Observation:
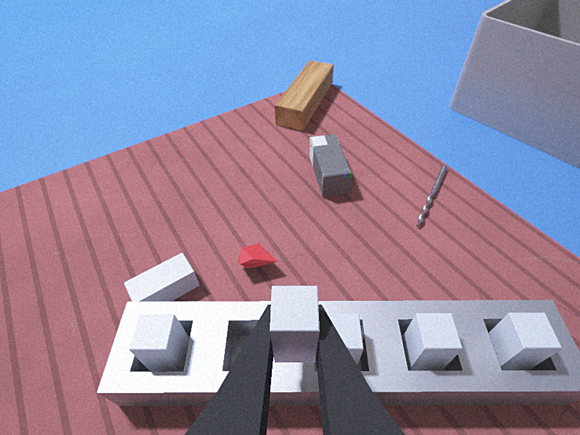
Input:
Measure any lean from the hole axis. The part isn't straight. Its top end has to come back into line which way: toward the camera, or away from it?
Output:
away
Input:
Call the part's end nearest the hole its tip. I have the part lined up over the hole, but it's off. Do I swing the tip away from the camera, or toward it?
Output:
Toward the camera.
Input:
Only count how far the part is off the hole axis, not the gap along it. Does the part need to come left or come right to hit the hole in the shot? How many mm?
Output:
Left, 16.6 mm
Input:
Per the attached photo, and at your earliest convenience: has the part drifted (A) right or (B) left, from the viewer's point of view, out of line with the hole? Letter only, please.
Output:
A
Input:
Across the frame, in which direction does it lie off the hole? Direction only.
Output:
right
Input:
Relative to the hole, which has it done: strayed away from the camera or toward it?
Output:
toward
